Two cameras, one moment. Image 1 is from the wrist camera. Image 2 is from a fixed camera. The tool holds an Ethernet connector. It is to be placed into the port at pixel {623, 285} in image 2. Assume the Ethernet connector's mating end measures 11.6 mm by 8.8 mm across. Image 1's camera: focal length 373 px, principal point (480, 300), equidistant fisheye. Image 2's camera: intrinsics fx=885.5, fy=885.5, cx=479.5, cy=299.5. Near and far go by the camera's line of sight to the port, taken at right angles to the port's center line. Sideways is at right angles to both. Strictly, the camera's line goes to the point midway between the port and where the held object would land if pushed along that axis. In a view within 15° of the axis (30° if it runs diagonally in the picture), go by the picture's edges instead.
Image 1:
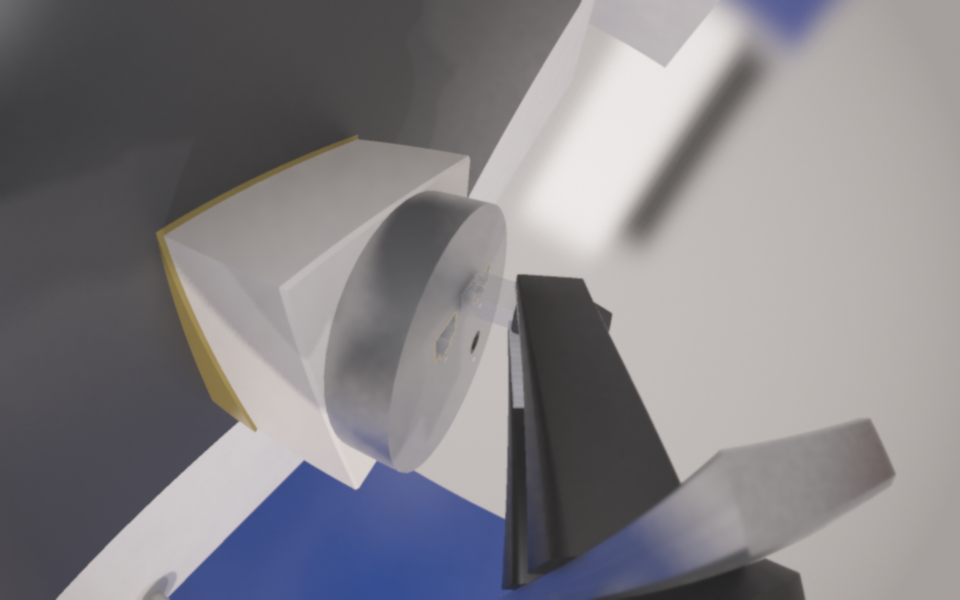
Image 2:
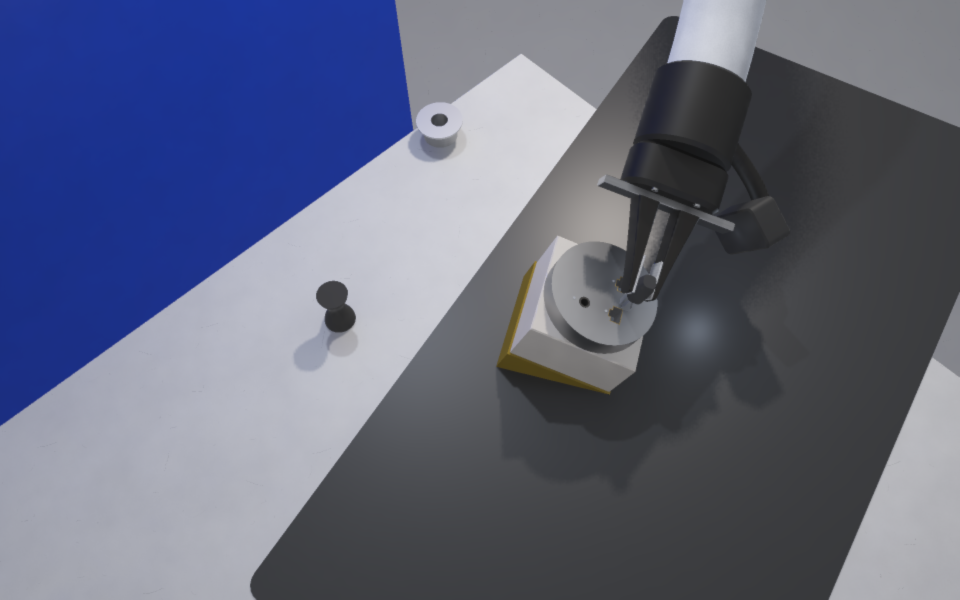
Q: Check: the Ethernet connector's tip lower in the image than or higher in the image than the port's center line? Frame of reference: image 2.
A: lower
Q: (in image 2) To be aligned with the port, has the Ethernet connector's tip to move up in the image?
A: yes
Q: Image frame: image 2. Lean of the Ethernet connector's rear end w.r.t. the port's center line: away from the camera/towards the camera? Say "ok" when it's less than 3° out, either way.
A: ok
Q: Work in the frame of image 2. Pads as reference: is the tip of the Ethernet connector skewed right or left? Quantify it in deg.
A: 0°
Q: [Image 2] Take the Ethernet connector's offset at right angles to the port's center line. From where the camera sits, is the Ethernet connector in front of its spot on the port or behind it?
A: in front
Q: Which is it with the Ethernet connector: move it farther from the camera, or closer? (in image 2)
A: Move it farther from the camera, 10 mm.
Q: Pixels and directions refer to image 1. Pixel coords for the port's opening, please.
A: (445, 336)
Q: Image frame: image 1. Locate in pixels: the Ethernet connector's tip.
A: (468, 290)
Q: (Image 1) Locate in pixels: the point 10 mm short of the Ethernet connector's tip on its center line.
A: (502, 301)
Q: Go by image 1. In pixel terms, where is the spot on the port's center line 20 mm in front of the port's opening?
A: (517, 361)
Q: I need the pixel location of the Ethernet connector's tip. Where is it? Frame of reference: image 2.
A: (626, 303)
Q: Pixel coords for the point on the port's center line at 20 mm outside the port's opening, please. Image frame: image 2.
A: (634, 274)
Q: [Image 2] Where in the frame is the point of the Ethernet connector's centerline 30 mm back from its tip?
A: (644, 287)
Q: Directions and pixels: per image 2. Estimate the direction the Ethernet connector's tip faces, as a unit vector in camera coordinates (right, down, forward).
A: [-0.29, 0.41, 0.87]
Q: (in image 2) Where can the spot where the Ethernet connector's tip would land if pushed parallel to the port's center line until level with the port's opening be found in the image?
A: (626, 304)
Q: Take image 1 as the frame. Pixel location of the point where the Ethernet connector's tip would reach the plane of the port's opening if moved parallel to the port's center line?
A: (468, 290)
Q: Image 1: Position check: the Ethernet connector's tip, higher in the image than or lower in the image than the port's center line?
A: higher
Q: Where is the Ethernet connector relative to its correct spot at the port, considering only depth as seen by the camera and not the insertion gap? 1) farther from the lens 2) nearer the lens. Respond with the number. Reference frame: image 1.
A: 1
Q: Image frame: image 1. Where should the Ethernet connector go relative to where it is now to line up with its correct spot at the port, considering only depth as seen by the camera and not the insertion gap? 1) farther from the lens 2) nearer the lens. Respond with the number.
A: 2
